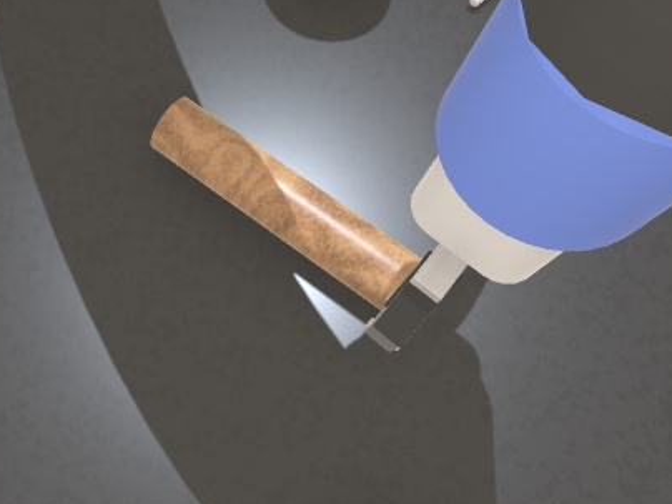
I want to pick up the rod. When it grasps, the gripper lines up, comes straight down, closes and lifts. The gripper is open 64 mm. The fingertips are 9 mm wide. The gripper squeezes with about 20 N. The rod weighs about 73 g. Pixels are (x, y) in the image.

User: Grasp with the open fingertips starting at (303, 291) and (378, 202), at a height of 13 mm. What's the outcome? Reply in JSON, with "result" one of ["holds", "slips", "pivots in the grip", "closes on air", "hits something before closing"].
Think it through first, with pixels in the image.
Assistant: Way in: clear.
The fingers overlap it by 19 mm from their tips.
Width at the pads: 32 mm
Once gripped, the pads press on it head-on.
Weight: about 73 g
Center of mass: (281, 200), 38 mm horizontally from the middle of where it's gripped
The pads can hold that.
Answer: {"result": "holds"}
